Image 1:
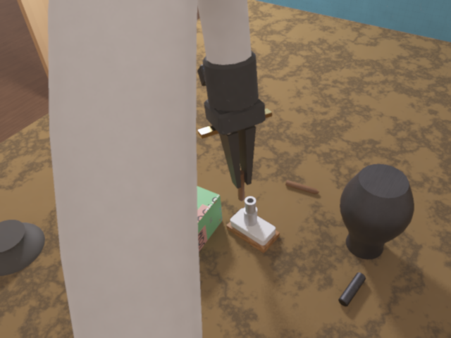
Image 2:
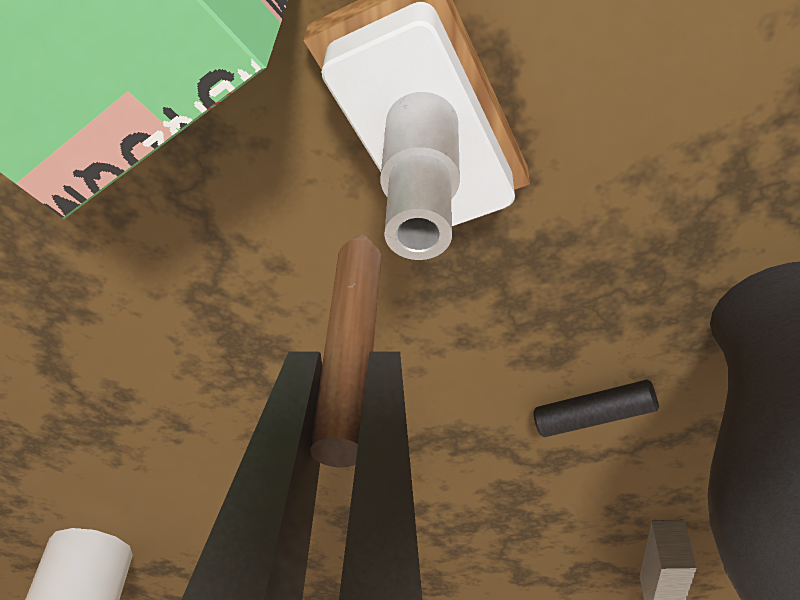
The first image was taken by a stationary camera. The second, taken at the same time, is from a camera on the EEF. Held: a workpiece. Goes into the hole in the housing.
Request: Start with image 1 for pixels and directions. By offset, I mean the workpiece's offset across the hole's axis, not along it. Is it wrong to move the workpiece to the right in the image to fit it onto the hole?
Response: No
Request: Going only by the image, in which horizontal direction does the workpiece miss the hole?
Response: Leftward
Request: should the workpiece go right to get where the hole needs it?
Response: yes
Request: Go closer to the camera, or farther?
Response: Farther.
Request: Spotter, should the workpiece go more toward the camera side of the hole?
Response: No
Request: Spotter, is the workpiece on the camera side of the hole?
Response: Yes
